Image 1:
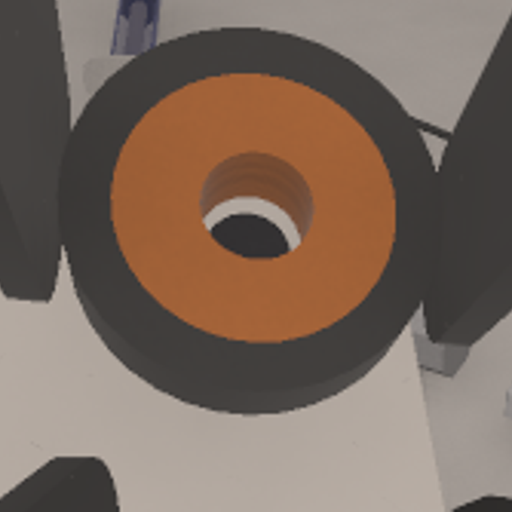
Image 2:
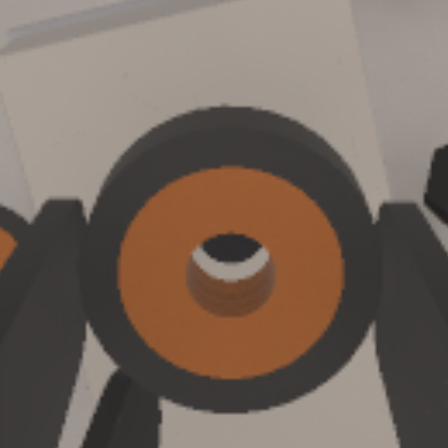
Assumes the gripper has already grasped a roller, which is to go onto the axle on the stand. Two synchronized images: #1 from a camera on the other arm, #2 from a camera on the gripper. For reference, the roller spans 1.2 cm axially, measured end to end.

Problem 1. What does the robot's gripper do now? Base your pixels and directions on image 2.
It's lined up and straight, so slide it straight on.
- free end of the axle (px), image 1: (247, 254)
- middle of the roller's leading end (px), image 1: (249, 246)
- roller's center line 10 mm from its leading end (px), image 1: (255, 214)
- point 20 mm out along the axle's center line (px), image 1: (260, 188)
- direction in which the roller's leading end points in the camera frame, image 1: [-0.25, 0.16, 0.95]
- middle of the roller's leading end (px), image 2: (231, 241)
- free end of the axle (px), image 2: (231, 230)
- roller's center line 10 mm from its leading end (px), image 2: (230, 268)
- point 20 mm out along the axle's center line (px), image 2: (230, 285)
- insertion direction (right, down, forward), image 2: [0.00, -0.28, 0.96]
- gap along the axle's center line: 3.8 mm
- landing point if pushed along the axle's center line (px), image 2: (231, 232)
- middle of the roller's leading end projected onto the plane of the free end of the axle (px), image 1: (247, 257)
